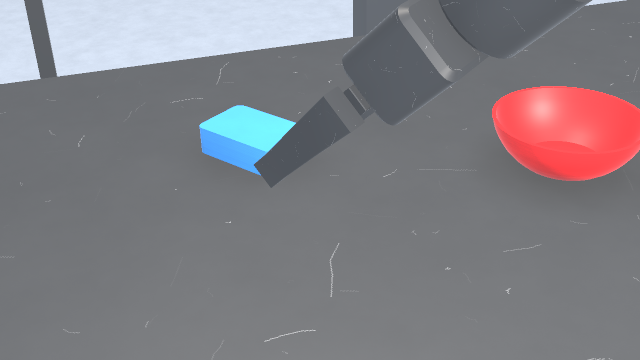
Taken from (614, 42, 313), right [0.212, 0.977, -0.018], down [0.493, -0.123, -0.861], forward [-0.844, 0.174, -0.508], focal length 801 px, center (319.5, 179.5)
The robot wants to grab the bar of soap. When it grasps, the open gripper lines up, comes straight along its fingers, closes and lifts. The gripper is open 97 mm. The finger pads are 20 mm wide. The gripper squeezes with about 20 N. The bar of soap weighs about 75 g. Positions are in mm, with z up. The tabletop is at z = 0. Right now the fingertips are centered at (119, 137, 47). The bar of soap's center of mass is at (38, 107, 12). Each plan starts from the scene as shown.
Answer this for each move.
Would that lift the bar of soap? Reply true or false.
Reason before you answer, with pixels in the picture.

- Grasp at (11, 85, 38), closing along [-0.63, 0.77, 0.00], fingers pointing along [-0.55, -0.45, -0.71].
Open fingertips: (178, 120) and (261, 80)
Their height above the table: 38 mm
Way in: clear.
Between the pads: nothing. They close 11 mm short of it.
Answer: false

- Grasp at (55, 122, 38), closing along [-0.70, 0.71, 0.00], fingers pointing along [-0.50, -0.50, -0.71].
Open fingertips: (236, 142) and (309, 95)
Their height above the table: 38 mm
Way in: clear.
Between the pads: nothing. They close 11 mm short of it.
Answer: false

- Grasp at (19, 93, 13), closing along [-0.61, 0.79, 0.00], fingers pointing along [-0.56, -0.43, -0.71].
Open fingertips: (190, 152) and (274, 110)
Their height above the table: 13 mm
Way in: clear.
The fingers overlap it by 25 mm from their tips.
Width at the pads: 51 mm
Once gripped, the pads press on it head-on.
Weight: about 75 g
Center of mass: (254, 140)
The pads can hold that.
Answer: true
